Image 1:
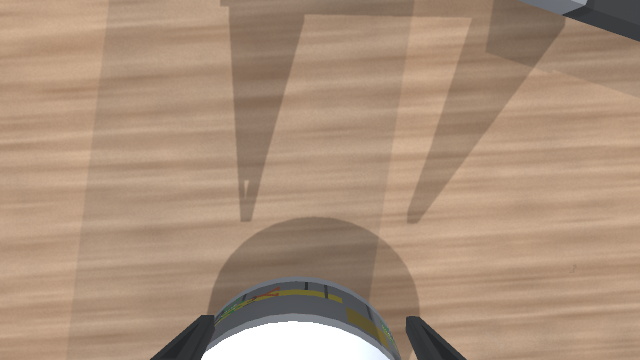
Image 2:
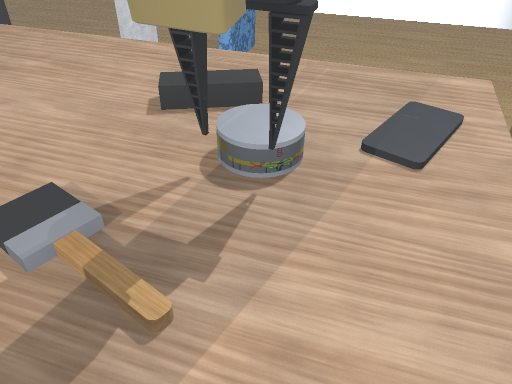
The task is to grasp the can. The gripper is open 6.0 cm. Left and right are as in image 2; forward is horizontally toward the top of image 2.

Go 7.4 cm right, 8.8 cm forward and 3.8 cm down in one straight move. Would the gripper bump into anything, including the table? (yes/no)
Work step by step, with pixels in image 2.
Path of the gripper's tip: (237, 140) to (308, 132)
Height above the table: 3.6 cm to -0.2 cm
After 0.9 cm, a finger hits the can at (277, 143).
Answer: yes
